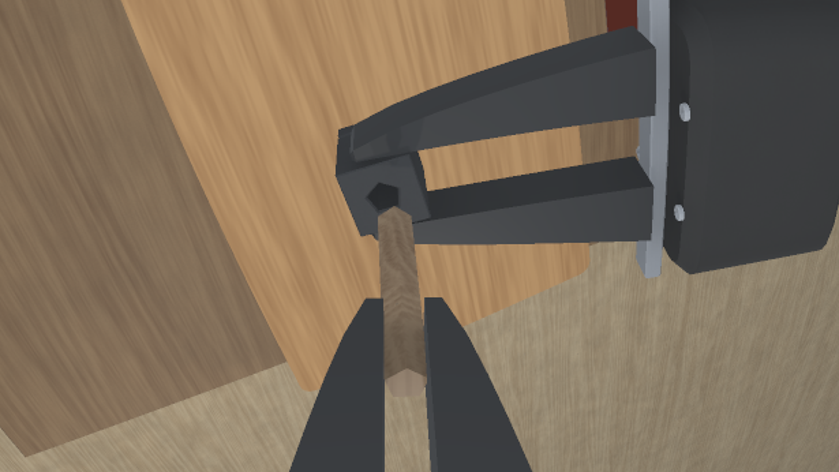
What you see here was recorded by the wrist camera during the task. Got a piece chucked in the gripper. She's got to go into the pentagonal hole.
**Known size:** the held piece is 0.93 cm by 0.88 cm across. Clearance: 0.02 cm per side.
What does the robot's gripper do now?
Turn the piece 17° anticlockwise, as seen from its back end. Move the piece 2 mm to the left and 1 mm nearer to the camera. Then guide it straight in.
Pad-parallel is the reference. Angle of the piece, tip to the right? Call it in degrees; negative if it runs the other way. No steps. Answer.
-2
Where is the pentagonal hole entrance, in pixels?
(384,197)
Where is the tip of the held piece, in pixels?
(394,220)
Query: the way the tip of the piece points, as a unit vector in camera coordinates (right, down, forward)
[-0.07, -0.63, 0.77]
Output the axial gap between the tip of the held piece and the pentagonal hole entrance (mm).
11
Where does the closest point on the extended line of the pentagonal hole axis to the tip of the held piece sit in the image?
(385,218)
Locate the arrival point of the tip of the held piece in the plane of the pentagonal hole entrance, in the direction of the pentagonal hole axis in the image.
(392,199)
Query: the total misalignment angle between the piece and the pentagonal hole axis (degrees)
0
